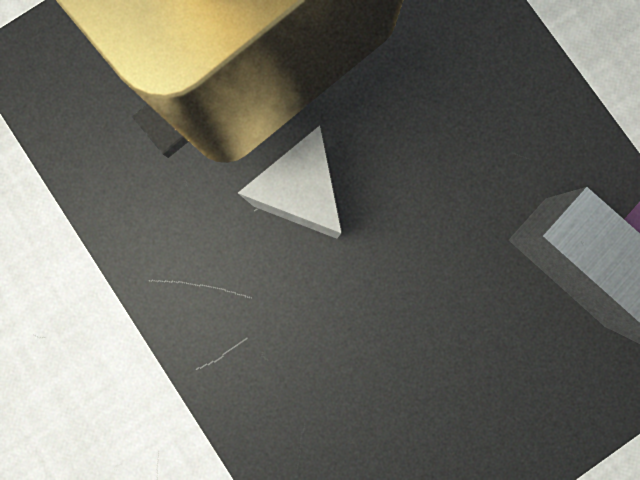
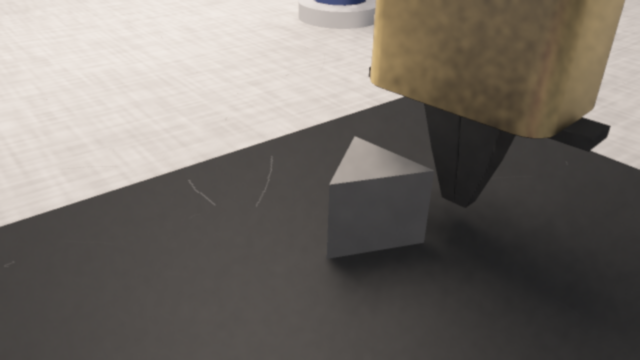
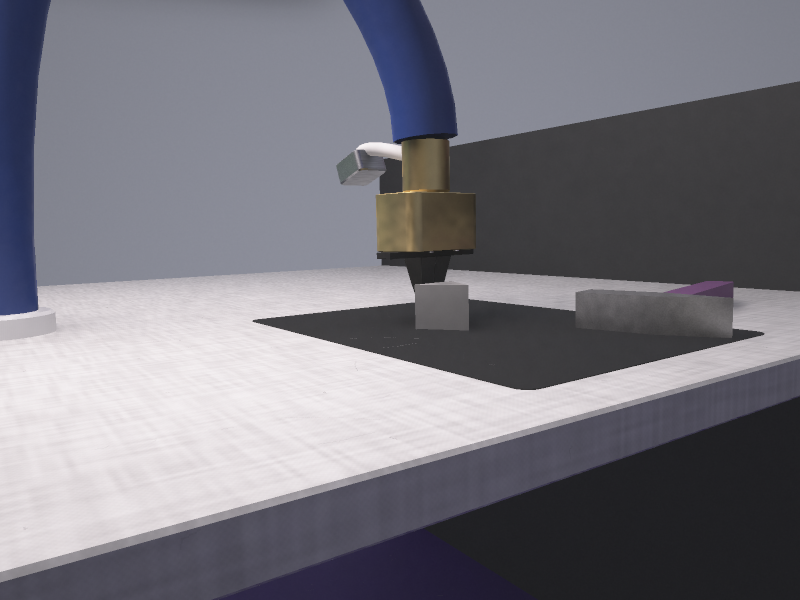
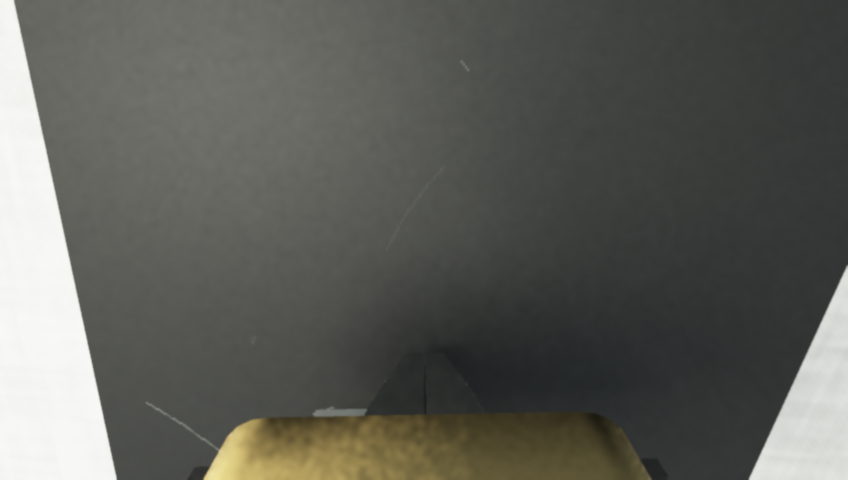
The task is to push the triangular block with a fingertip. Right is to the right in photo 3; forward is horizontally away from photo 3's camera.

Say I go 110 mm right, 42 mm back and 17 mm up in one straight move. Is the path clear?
No
